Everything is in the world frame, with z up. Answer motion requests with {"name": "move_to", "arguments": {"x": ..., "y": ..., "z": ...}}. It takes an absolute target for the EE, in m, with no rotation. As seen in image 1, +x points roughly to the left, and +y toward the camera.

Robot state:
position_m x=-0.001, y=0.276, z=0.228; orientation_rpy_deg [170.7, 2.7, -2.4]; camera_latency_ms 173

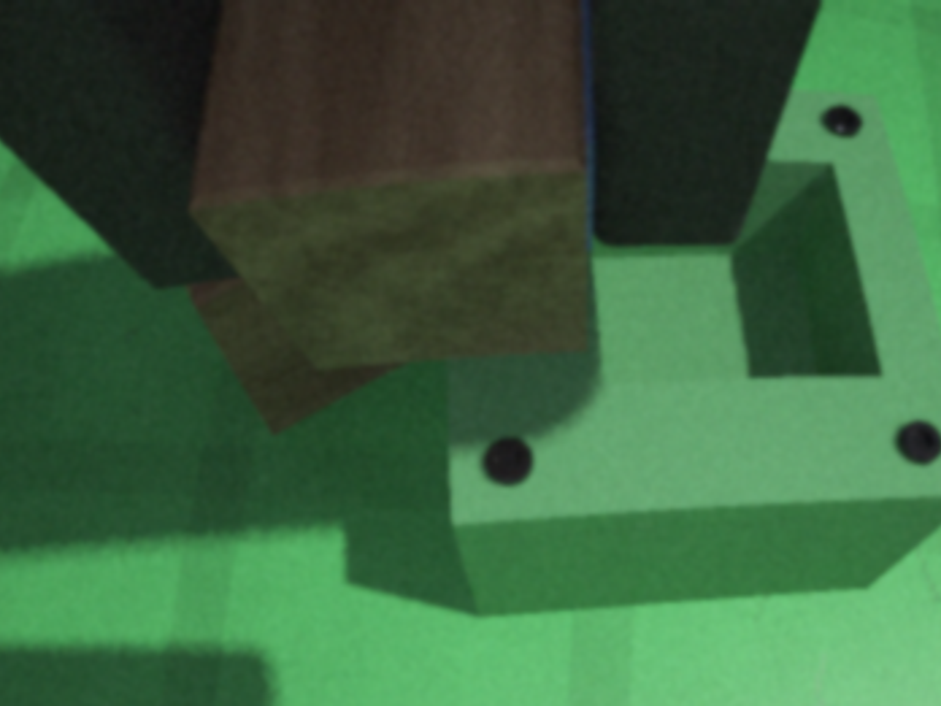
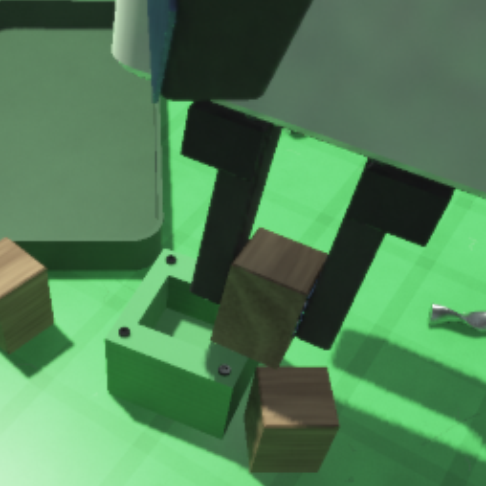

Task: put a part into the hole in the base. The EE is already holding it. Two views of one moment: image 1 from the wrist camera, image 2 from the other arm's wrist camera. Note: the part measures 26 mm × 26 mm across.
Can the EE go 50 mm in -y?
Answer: {"name": "move_to", "arguments": {"x": -0.001, "y": 0.226, "z": 0.228}}
